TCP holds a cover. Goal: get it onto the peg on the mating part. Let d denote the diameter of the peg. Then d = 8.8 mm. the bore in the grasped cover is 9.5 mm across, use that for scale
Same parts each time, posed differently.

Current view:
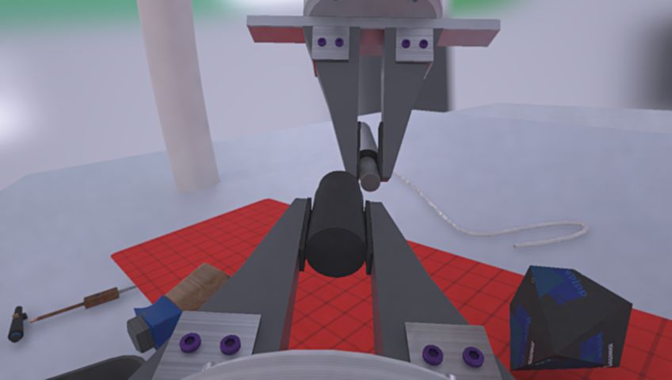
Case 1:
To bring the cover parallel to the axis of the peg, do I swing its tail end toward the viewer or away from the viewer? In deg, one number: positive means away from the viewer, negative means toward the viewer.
-10

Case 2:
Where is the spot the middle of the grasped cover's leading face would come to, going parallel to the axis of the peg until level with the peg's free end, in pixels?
(340, 179)

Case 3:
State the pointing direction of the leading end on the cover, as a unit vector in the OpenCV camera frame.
[0.03, -0.46, 0.89]

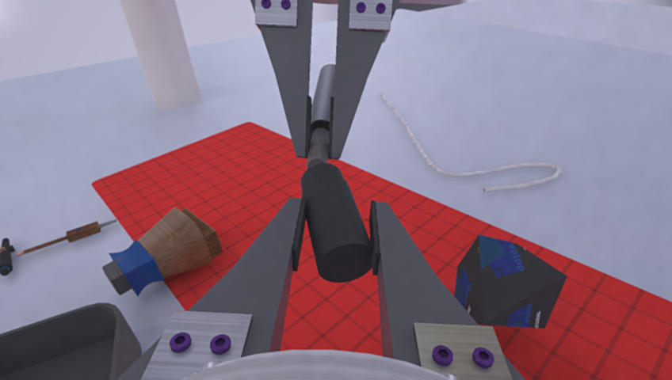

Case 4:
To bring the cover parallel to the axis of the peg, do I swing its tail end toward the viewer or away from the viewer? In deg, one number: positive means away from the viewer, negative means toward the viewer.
-6

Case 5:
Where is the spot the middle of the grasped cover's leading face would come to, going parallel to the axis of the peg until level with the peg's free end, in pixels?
(323, 162)

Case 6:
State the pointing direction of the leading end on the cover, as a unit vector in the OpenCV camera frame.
[-0.21, -0.64, 0.74]

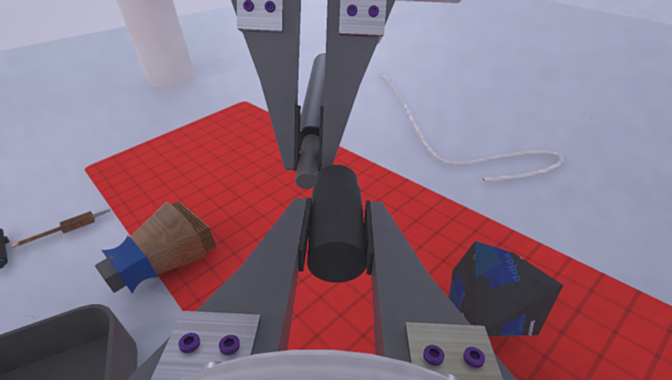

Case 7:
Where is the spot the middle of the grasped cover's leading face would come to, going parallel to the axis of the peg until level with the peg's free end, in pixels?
(336, 176)

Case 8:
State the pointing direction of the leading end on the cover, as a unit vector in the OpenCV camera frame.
[0.00, -0.61, 0.79]

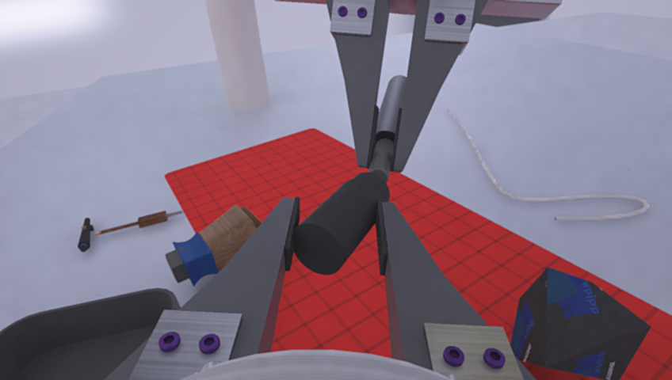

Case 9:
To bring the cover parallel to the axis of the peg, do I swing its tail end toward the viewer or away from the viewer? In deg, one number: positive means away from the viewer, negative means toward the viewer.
0

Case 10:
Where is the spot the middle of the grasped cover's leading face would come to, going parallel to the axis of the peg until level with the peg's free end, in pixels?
(373, 178)

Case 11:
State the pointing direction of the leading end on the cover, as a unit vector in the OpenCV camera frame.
[0.46, -0.42, 0.78]

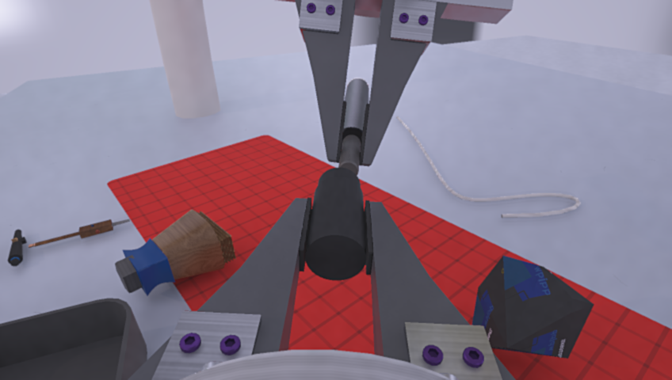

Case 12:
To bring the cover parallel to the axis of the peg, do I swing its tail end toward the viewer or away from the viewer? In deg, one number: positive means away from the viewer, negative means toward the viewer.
-3

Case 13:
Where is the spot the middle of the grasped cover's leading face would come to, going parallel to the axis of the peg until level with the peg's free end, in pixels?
(341, 171)

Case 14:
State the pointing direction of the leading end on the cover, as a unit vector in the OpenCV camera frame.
[0.03, -0.54, 0.84]

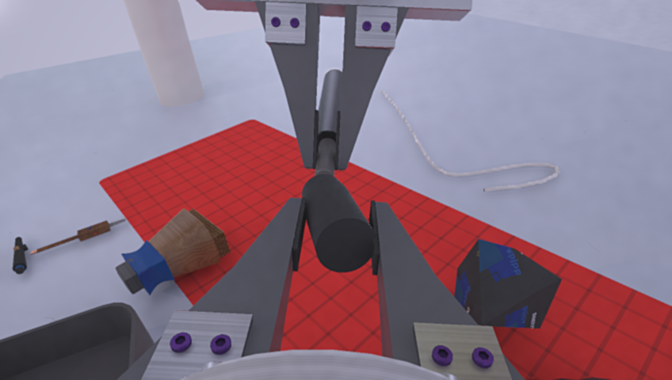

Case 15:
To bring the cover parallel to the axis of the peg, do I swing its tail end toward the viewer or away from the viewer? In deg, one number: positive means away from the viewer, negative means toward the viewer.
14

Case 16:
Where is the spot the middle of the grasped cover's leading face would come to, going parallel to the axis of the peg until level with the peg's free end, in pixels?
(325, 168)

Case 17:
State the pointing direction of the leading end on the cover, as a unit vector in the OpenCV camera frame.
[-0.20, -0.36, 0.91]

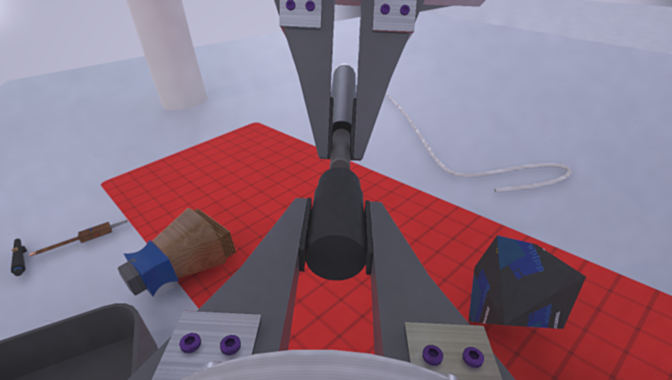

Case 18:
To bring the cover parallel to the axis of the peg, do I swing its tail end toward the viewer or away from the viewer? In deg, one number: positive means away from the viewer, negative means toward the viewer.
0

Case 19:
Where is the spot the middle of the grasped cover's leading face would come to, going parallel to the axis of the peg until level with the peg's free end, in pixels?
(340, 167)

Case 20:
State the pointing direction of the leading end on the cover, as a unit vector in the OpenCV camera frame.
[0.03, -0.54, 0.84]
